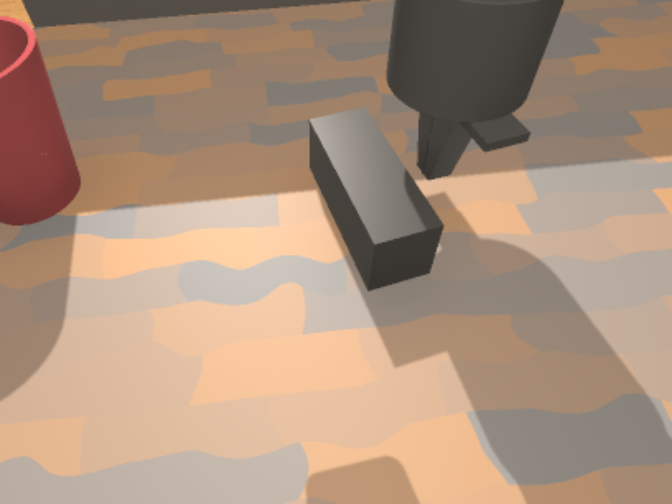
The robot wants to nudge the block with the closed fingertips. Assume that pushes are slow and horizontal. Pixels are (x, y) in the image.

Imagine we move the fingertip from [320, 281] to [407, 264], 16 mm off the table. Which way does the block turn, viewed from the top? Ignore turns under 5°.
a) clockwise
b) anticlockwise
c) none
b
